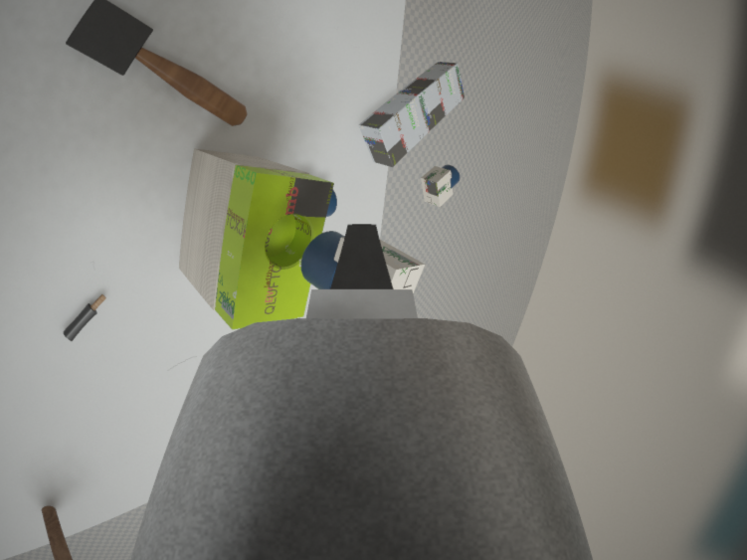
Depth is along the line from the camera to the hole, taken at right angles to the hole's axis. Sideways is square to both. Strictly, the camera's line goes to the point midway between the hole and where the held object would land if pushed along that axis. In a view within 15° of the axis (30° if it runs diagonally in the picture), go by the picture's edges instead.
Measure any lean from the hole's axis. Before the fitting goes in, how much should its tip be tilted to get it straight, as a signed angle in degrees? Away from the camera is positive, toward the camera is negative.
+6°
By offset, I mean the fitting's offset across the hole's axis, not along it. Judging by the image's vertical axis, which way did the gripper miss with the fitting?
Up
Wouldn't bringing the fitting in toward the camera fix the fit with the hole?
No
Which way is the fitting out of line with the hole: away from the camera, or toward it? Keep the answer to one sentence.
It is out of line toward the camera.
